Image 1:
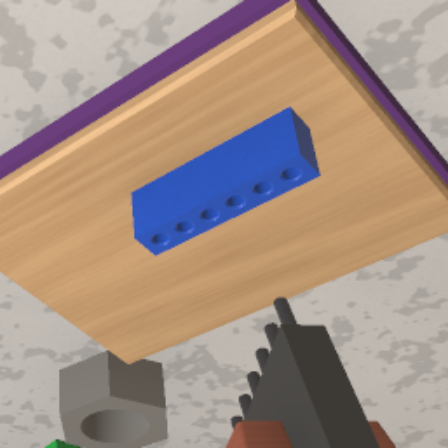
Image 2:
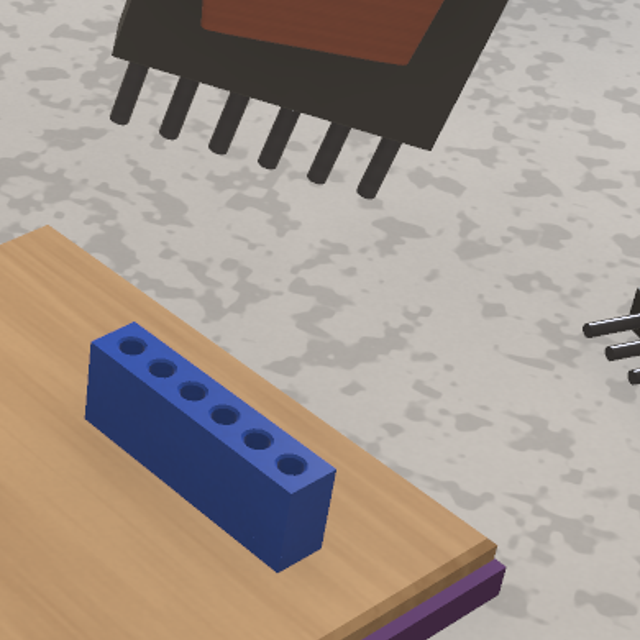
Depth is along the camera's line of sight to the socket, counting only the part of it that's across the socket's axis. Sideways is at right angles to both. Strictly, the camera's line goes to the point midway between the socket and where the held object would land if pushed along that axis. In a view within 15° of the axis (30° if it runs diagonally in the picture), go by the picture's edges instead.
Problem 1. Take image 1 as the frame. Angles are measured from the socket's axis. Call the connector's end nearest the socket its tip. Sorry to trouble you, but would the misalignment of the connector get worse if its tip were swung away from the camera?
Yes
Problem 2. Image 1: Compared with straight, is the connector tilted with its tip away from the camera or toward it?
It's tilted with its tip away from the camera.
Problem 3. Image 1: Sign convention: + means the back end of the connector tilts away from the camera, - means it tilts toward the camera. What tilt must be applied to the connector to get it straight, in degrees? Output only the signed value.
+11.3
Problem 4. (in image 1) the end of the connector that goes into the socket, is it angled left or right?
left
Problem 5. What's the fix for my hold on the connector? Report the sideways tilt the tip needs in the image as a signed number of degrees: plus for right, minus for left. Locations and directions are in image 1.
7.2°
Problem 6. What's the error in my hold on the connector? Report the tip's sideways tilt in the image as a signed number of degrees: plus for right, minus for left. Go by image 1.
-7.2°
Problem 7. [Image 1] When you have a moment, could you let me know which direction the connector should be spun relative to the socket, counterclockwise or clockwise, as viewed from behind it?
Clockwise
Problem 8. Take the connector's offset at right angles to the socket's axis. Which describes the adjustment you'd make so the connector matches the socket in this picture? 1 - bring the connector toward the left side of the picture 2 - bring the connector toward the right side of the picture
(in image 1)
1
